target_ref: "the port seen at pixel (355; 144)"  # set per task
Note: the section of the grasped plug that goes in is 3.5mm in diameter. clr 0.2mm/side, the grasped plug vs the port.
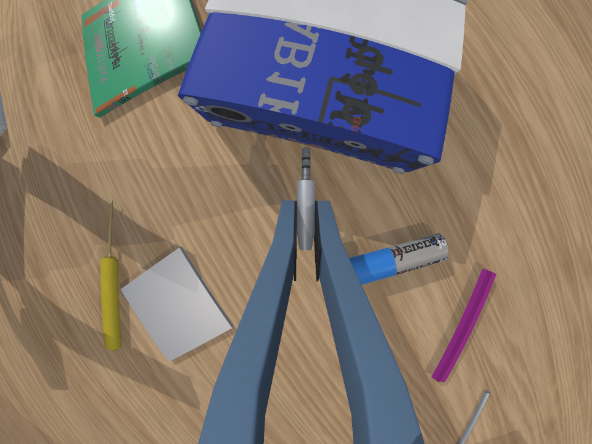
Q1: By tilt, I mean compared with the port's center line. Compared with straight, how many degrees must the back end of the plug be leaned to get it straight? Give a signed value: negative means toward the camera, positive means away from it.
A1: +5.4°

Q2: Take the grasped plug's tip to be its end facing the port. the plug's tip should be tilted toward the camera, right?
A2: yes

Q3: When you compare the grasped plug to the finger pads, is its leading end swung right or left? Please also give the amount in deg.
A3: 0.0 deg
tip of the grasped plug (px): (306, 148)
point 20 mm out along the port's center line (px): (343, 191)
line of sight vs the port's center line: 76.8 deg
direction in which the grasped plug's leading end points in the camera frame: [0.01, -1.00, 0.05]
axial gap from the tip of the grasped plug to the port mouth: 6.4 mm
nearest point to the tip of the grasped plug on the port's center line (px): (351, 159)
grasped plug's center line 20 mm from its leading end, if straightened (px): (293, 195)
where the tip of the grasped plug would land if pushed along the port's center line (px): (310, 133)
